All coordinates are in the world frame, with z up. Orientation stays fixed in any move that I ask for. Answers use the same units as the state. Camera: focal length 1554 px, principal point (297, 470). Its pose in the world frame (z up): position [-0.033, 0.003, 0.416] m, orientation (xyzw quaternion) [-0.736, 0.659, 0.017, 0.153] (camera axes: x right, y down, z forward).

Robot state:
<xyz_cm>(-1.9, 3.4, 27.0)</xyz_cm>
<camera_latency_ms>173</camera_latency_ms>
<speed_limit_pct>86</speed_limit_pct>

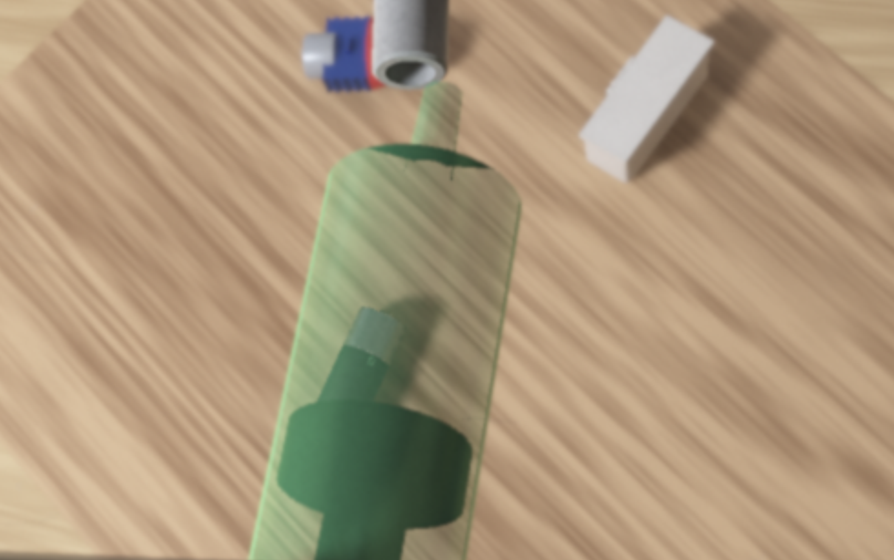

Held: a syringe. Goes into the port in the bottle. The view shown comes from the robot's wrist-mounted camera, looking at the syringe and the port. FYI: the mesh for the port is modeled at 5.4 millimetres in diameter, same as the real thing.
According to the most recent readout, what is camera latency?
173 ms
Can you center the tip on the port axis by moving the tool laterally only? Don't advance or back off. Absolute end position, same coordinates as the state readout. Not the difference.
(-1.9, 3.8, 27.0)
